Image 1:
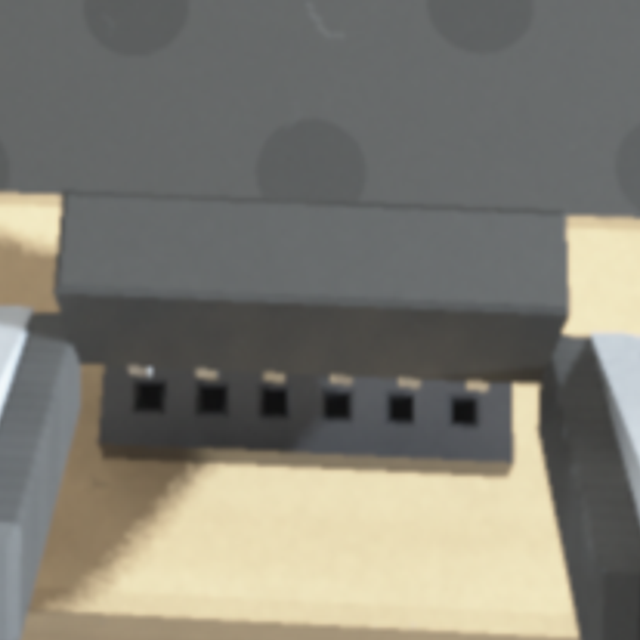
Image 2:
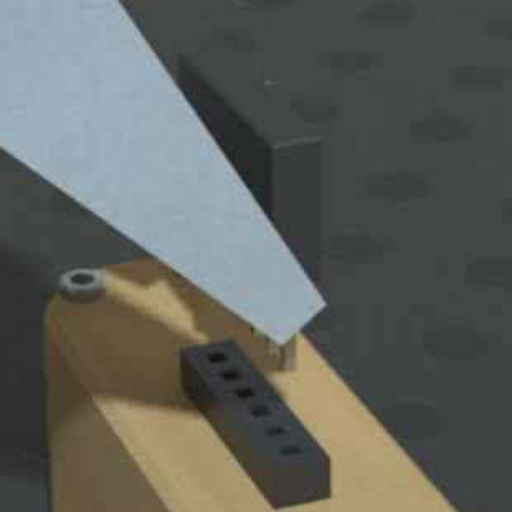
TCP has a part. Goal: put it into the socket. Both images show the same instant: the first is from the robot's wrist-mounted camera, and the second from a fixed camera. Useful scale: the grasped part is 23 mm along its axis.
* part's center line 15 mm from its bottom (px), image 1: (310, 297)
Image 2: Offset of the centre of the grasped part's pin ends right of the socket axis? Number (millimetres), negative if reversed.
-0.1
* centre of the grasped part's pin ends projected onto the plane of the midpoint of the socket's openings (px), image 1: (307, 405)
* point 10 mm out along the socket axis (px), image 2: (251, 304)
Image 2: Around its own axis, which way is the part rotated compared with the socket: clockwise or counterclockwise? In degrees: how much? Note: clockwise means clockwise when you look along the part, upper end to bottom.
0°
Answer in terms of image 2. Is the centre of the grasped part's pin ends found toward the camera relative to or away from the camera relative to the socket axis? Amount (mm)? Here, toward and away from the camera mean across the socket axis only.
0.1 mm toward
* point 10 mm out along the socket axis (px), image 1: (307, 360)
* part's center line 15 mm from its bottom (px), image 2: (248, 173)
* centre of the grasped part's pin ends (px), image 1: (308, 372)
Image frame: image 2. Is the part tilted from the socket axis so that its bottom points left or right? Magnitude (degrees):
0°
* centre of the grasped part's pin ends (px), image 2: (250, 323)
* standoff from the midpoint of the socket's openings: 8.2 mm
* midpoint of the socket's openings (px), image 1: (306, 402)
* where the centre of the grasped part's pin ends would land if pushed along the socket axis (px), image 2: (251, 402)
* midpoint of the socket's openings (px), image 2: (252, 401)
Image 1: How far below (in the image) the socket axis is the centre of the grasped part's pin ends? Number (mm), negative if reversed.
0.2
